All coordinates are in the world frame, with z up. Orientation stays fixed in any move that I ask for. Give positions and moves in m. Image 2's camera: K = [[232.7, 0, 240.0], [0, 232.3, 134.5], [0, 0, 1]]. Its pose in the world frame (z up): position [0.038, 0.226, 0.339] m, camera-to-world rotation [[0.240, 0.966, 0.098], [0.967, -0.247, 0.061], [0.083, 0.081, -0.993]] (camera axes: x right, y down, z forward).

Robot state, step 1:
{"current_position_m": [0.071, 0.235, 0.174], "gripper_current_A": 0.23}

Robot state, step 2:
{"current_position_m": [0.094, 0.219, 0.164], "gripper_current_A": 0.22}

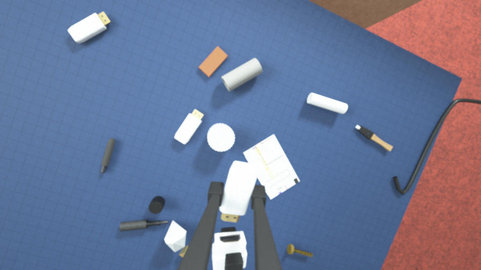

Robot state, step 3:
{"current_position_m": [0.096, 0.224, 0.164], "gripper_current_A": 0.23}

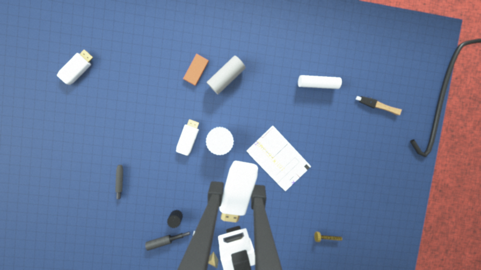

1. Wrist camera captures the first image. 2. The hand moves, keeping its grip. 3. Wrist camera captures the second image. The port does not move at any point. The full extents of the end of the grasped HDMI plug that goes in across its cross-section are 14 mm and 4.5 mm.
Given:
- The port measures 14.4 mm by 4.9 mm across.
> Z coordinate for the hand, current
0.164

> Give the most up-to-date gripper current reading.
0.23 A

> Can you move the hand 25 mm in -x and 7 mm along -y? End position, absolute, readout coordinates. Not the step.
[0.071, 0.217, 0.164]

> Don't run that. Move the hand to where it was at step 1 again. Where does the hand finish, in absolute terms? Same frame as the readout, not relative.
[0.071, 0.235, 0.174]
